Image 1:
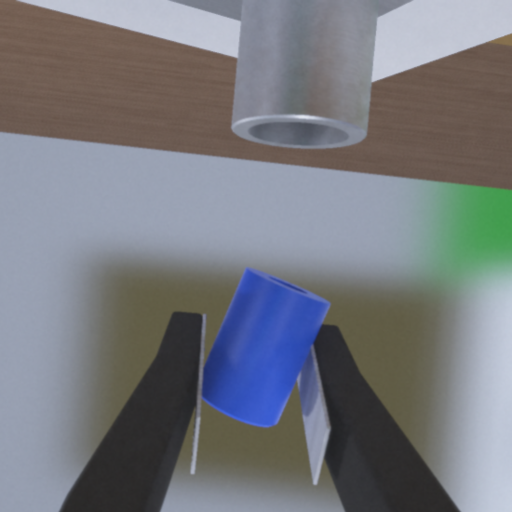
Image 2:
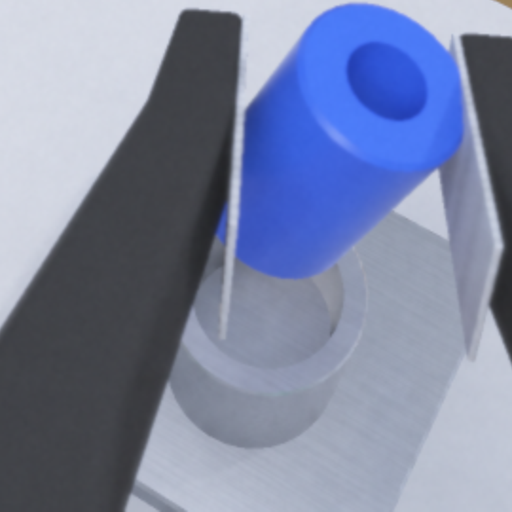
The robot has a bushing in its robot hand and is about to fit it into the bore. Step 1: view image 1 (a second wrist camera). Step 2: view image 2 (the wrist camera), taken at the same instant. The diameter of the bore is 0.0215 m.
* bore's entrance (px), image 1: [297, 134]
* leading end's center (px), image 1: [288, 285]
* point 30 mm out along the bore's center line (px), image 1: [285, 274]
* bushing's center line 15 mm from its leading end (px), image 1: [260, 347]
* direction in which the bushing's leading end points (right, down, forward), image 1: [0.38, -0.92, -0.12]
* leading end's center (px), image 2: [279, 199]
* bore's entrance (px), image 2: [268, 290]
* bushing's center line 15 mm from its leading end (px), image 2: [330, 143]
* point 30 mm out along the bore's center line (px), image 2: [285, 214]
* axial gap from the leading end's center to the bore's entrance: 32.3 mm
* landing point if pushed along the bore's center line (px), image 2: [261, 283]
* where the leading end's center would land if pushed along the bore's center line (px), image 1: [301, 135]

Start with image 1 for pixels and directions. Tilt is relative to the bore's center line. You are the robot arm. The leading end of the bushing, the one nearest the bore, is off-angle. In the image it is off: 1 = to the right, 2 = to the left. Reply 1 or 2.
1

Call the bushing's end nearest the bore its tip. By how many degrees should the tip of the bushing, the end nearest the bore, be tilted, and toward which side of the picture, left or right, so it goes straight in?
18.2° to the left

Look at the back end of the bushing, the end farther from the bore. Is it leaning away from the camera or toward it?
Away

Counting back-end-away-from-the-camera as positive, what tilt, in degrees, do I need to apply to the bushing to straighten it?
-3.6 degrees

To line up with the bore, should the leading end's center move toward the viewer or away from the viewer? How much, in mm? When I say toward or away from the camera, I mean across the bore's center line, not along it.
1.0 mm toward

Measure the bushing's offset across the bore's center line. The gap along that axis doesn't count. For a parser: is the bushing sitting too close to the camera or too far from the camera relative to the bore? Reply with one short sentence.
It is too far from the camera.
